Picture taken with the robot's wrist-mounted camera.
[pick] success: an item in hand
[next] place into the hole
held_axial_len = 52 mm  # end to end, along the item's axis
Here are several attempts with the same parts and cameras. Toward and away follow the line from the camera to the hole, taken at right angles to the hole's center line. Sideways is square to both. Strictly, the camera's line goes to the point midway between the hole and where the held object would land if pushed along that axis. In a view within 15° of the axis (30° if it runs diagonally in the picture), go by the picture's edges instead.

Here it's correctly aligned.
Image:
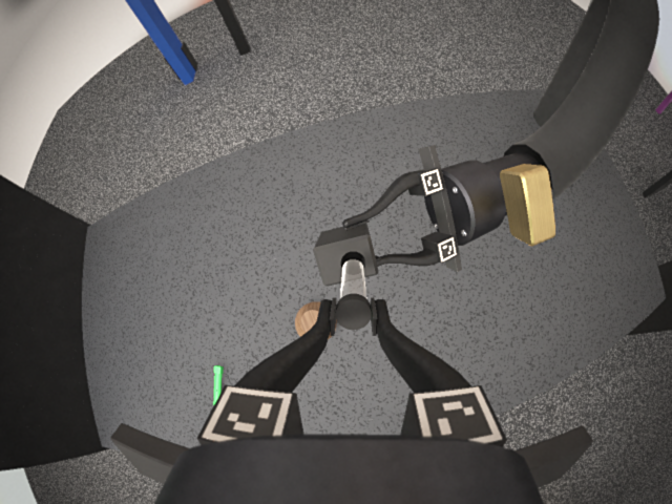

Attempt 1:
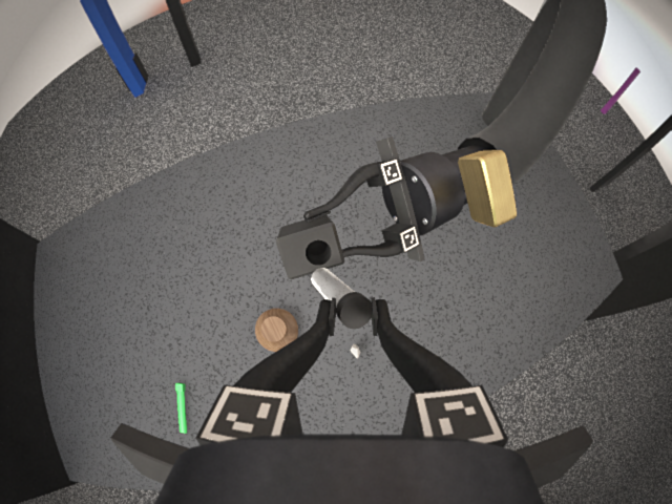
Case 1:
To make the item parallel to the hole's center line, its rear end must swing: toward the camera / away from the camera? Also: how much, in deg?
0 deg

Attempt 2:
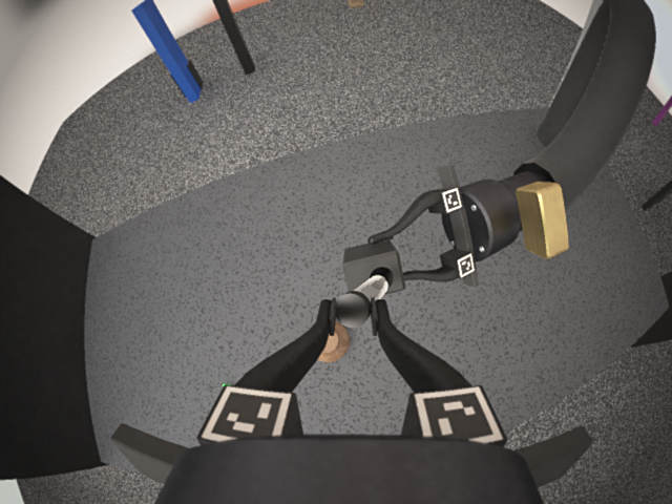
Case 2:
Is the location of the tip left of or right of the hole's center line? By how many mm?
left, 3.3 mm
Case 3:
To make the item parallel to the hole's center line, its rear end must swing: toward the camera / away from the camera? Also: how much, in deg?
away, 13 deg

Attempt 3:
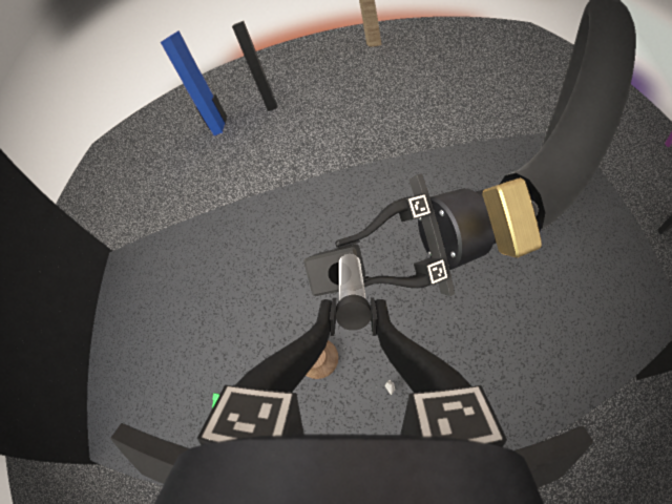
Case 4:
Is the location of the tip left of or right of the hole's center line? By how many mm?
right, 8.4 mm
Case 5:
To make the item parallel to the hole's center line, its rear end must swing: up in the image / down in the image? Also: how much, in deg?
up, 18 deg

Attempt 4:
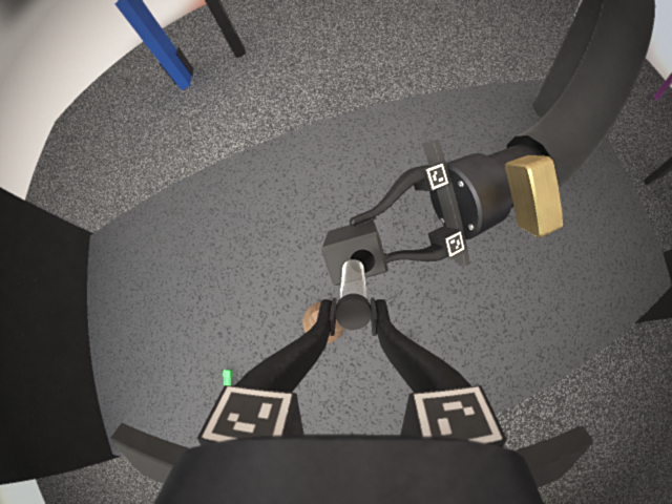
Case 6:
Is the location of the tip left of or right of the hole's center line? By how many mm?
left, 5.6 mm
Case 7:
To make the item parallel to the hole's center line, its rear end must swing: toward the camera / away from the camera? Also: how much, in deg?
0 deg

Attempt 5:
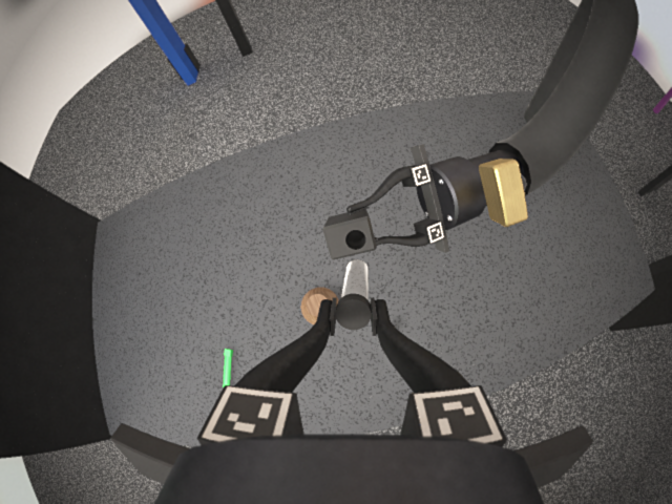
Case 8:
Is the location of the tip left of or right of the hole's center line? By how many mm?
right, 0.2 mm

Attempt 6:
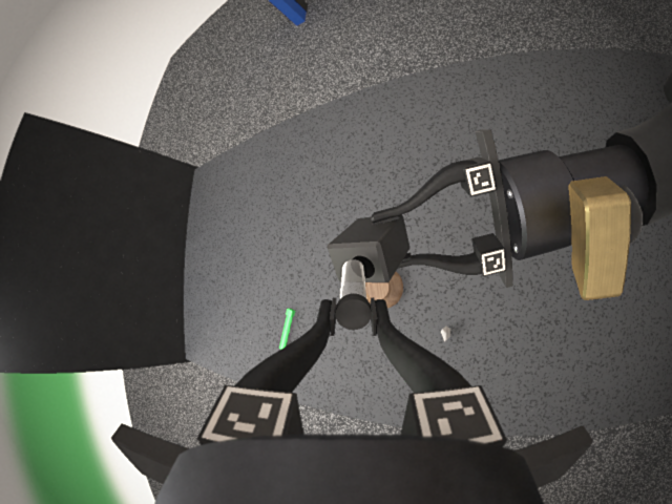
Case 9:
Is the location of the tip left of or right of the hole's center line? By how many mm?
left, 3.5 mm
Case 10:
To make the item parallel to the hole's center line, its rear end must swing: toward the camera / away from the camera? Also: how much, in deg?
away, 27 deg

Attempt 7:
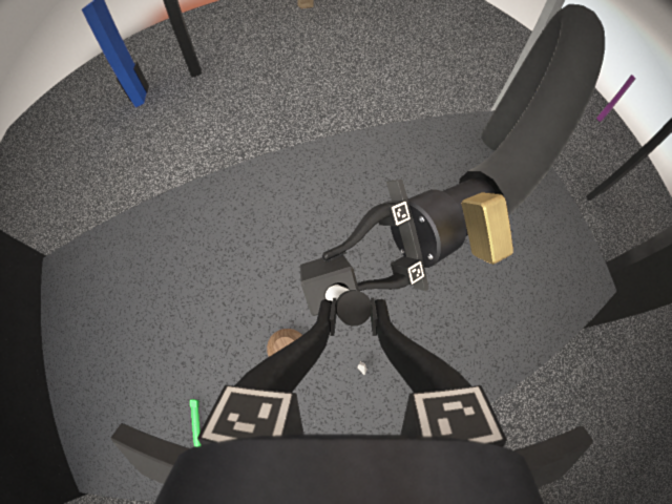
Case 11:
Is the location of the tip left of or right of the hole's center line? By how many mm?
left, 2.0 mm
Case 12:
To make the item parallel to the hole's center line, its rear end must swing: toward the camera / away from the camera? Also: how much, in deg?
away, 15 deg
